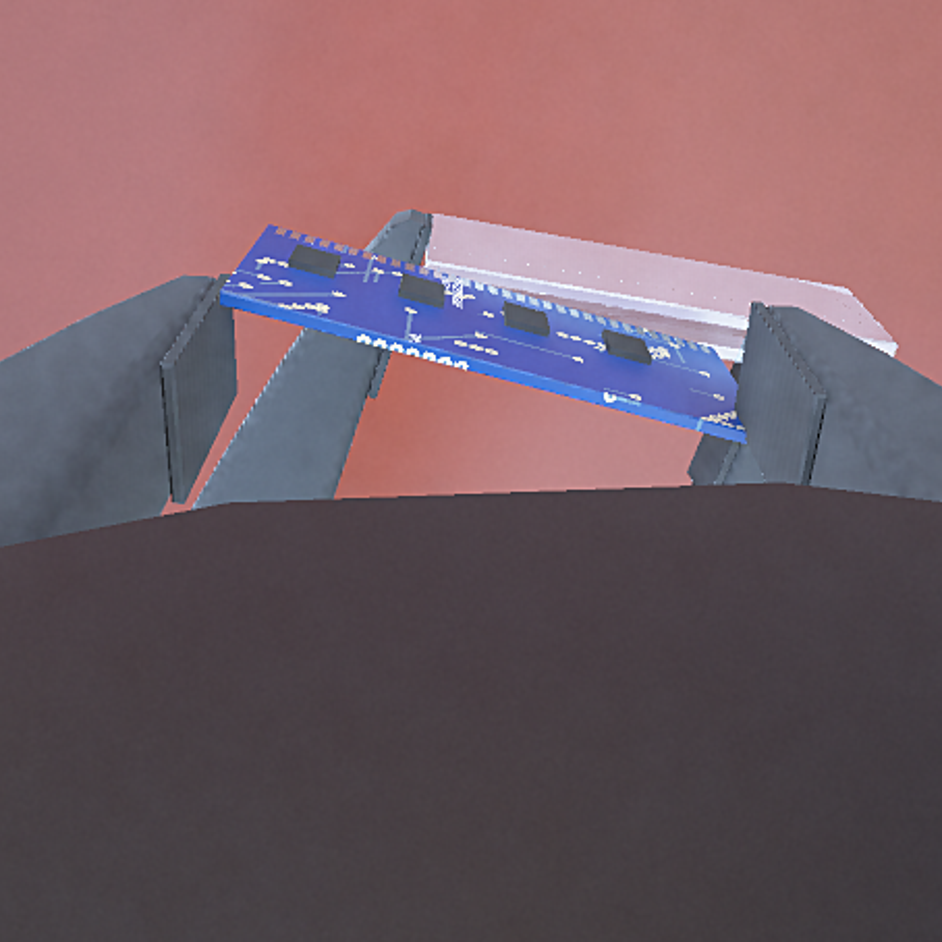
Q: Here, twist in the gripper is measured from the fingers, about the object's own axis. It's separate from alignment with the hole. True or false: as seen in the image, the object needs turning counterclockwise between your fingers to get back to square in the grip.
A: True
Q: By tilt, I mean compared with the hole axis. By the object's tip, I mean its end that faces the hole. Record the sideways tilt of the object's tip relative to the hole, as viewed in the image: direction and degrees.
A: Left, 2°
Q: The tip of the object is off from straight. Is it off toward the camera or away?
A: away
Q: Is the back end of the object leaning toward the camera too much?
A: Yes
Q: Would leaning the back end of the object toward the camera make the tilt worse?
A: Yes
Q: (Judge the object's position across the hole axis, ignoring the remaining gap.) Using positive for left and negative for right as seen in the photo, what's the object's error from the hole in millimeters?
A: +22.1 mm
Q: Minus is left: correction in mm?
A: 22.1 mm
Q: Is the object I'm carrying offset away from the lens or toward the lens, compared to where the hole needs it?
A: It's offset toward the lens.
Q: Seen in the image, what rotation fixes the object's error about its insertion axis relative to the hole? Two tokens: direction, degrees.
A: anticlockwise 6
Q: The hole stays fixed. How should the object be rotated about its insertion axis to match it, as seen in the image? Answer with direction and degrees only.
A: counterclockwise 6 degrees
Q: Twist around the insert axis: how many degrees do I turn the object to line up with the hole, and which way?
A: 6°, counterclockwise
